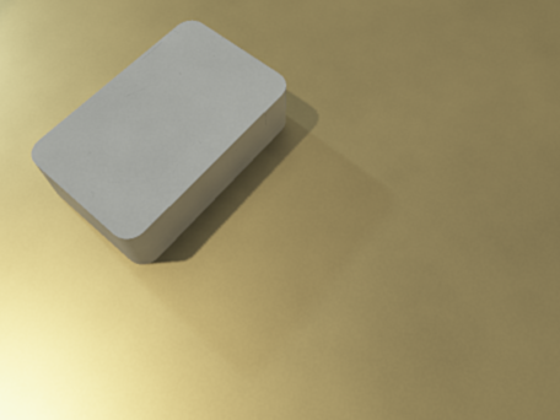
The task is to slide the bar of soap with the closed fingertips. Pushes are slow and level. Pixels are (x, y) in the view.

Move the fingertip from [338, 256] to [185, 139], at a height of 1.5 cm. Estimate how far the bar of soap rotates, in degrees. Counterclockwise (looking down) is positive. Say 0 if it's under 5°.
0
